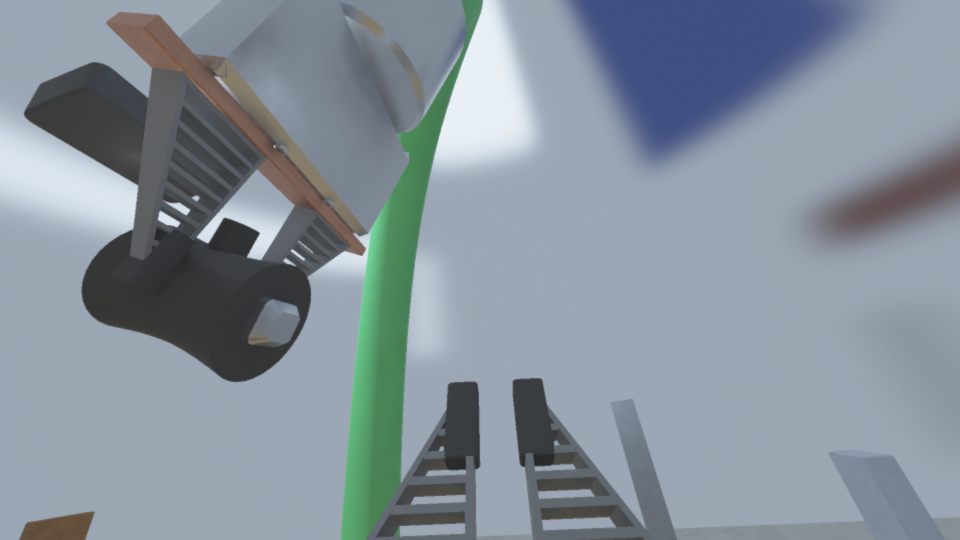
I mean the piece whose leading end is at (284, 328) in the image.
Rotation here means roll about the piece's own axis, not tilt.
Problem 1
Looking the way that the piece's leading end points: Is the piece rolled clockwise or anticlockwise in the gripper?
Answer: clockwise
